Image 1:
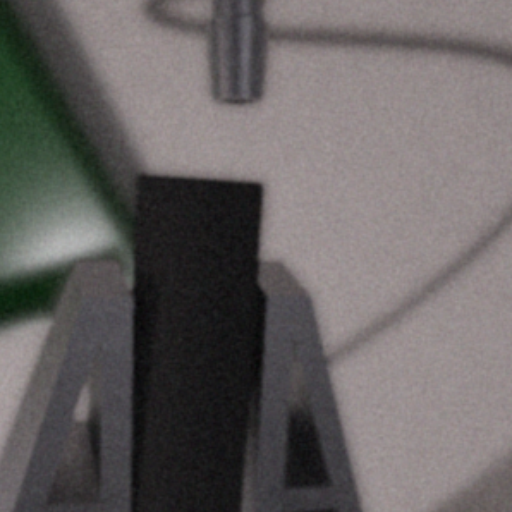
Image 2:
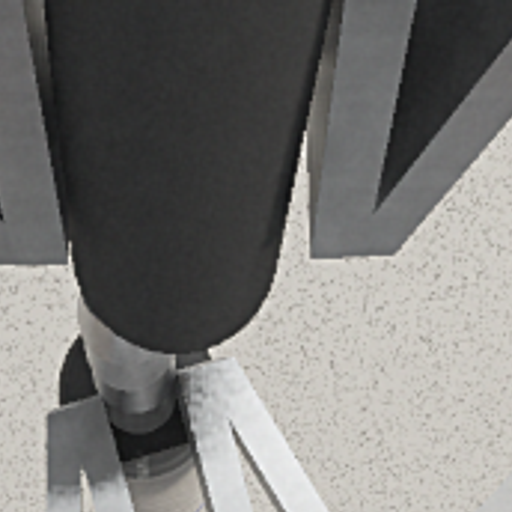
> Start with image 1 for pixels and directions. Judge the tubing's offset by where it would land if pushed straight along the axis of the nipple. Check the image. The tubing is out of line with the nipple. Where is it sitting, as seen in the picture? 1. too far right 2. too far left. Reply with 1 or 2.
2

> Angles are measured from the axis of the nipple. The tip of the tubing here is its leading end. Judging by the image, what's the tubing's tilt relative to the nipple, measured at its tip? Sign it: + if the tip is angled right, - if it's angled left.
4°

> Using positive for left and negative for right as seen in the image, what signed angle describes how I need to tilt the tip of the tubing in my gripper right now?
4°

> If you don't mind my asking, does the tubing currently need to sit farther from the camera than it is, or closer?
farther

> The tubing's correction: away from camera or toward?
Away from the camera.

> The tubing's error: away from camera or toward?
Toward the camera.

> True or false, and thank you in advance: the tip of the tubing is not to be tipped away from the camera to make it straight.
False

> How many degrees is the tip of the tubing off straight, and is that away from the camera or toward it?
5°, toward the camera
